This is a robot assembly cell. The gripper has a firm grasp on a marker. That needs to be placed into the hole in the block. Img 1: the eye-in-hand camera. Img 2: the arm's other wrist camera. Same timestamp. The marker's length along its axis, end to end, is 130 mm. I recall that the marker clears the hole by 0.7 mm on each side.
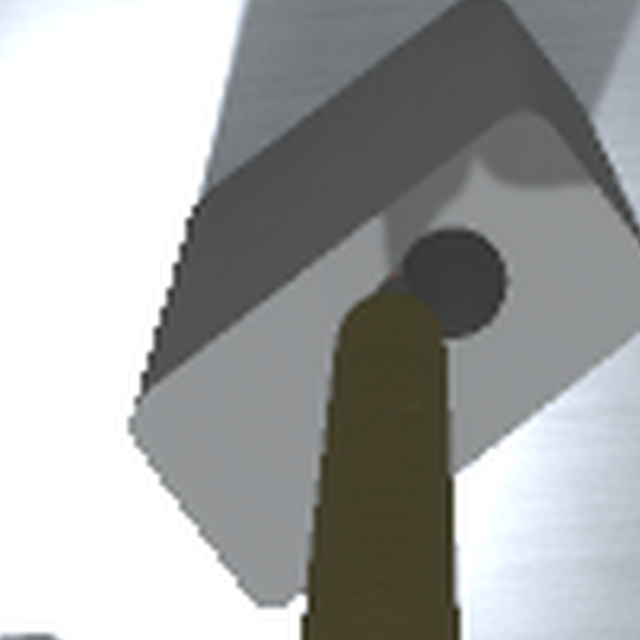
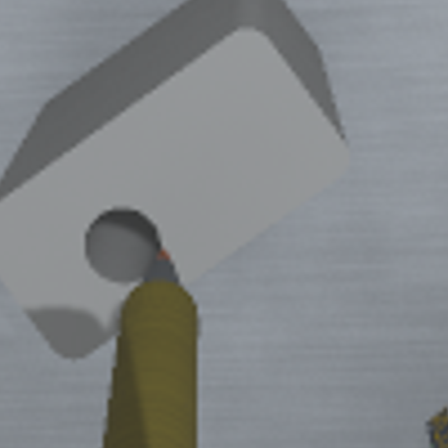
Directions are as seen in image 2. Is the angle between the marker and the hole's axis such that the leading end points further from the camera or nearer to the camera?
nearer
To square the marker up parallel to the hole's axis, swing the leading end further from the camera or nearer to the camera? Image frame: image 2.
further
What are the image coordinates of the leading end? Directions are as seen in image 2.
(164, 252)
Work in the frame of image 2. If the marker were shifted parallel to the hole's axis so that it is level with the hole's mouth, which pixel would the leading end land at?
(164, 252)
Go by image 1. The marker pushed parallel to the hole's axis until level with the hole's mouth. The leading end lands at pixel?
(393, 275)
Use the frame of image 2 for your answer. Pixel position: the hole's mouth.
(122, 245)
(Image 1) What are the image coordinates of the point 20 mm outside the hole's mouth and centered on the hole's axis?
(462, 353)
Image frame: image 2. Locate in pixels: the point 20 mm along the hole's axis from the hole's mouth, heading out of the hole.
(110, 296)
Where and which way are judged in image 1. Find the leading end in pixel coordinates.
(393, 276)
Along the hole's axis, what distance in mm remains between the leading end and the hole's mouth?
0.2 mm
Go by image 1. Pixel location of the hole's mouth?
(452, 282)
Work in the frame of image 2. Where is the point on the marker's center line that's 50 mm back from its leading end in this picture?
(151, 421)
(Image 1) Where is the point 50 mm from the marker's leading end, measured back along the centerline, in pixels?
(386, 462)
